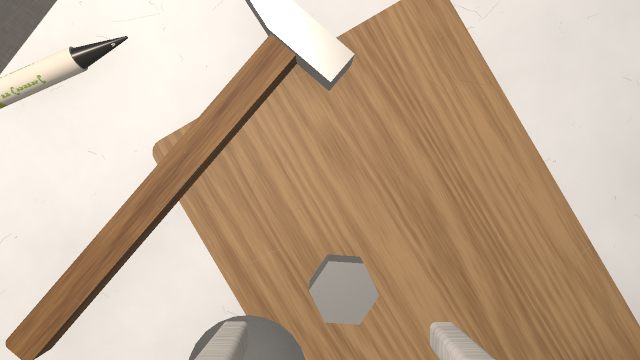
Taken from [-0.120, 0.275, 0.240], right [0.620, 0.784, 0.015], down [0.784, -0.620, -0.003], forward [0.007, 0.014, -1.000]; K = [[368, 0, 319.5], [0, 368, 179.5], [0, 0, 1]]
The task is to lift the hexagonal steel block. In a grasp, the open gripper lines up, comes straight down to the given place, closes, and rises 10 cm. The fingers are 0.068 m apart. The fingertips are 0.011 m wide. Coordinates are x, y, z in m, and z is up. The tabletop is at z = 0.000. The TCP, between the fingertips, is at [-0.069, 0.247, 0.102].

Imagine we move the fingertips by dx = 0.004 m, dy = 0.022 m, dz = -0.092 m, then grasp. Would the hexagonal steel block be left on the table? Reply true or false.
true

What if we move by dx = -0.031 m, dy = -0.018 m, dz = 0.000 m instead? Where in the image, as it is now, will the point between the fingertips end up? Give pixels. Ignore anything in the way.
[251, 301]

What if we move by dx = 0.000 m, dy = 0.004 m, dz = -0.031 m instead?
[341, 302]
